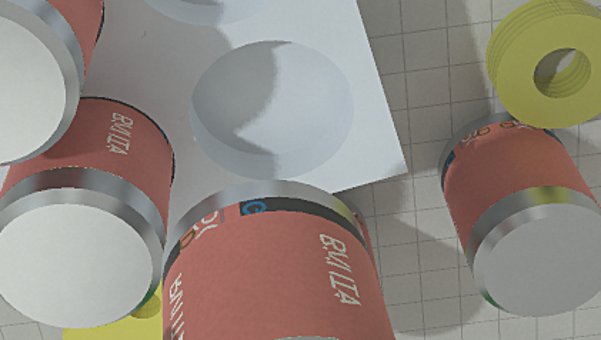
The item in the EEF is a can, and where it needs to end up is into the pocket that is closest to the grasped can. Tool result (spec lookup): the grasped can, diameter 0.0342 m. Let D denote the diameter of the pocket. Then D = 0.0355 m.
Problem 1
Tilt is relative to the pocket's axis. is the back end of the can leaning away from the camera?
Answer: yes
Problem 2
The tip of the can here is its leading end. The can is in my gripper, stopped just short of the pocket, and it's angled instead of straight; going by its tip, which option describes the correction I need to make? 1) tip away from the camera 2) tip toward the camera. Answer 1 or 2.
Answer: 1
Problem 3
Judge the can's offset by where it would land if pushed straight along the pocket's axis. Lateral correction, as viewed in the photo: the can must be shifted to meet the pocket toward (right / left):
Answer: Right
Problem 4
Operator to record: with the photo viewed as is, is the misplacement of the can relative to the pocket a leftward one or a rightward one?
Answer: Leftward
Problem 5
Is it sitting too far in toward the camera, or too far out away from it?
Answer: Too far in toward the camera
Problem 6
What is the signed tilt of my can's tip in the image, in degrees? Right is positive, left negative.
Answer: -4.0°
